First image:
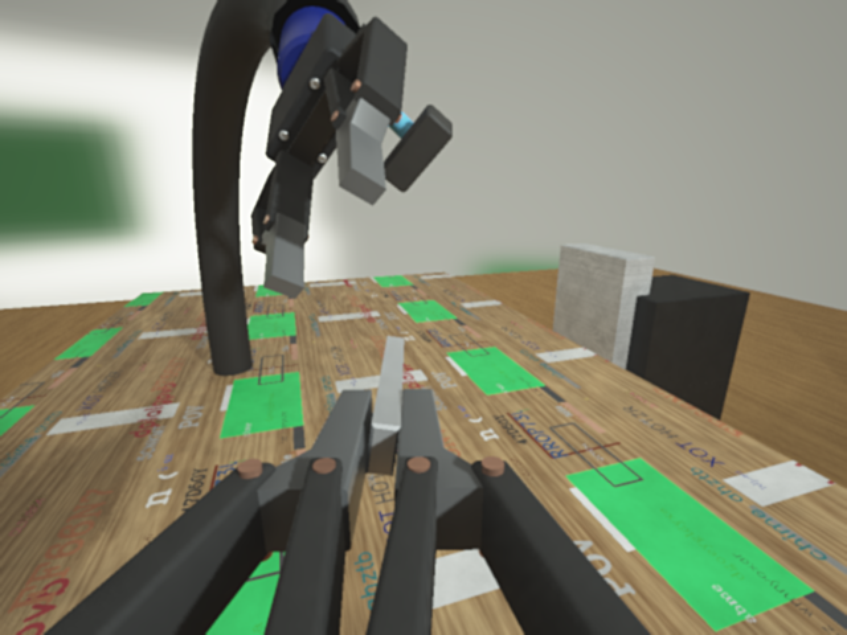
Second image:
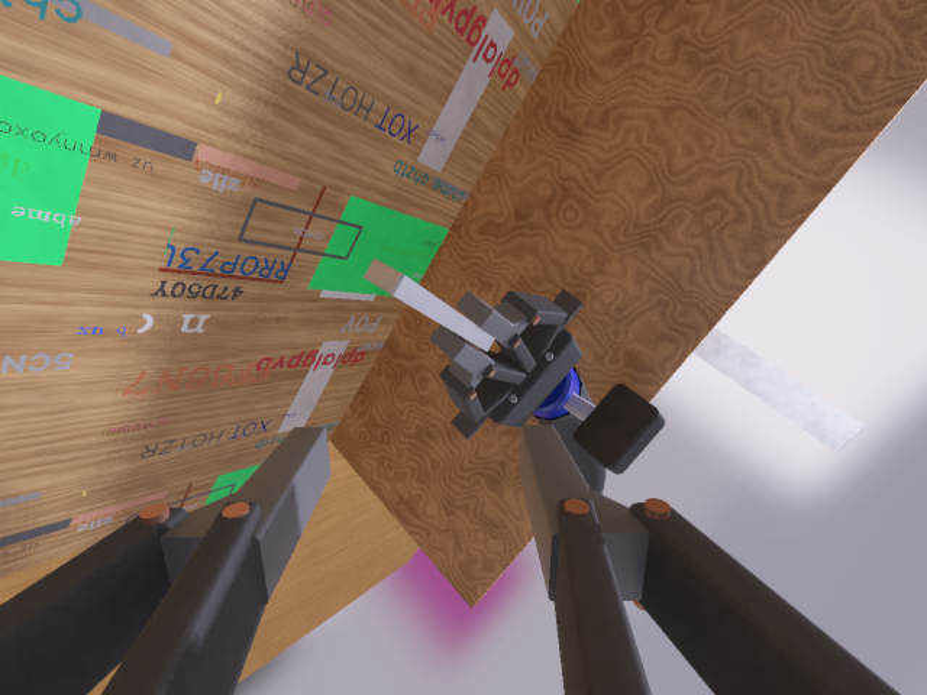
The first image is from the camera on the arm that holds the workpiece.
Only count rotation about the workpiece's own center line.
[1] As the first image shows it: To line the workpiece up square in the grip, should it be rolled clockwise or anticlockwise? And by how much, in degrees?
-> 9° anticlockwise

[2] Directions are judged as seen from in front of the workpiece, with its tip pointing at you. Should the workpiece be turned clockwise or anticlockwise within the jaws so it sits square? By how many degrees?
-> 9° clockwise

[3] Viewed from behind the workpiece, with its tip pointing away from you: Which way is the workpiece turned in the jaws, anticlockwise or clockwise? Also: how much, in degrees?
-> 9° clockwise
